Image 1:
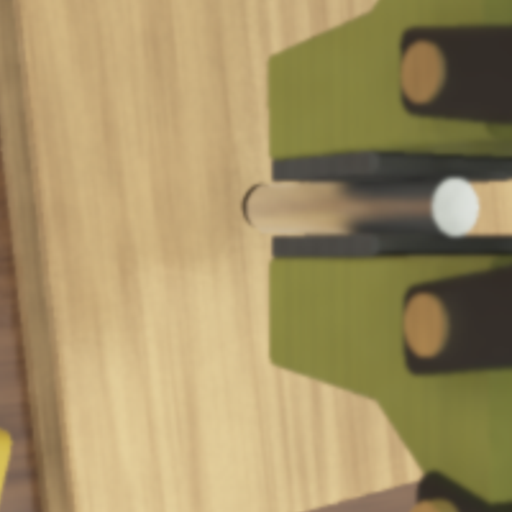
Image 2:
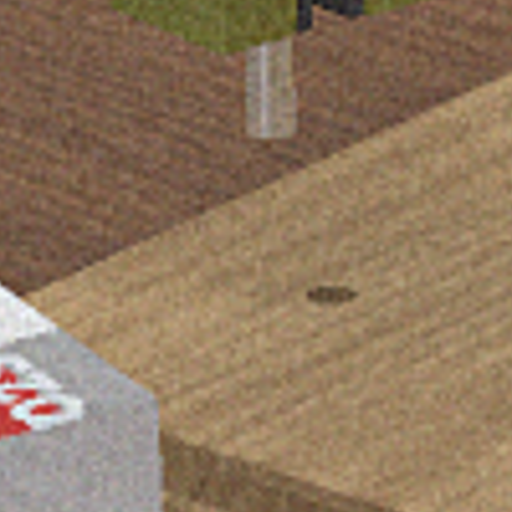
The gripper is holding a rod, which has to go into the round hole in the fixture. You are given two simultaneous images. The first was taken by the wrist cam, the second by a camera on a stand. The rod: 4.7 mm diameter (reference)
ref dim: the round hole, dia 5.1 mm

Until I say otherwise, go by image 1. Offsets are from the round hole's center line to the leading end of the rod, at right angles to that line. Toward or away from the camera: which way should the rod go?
Away from the camera
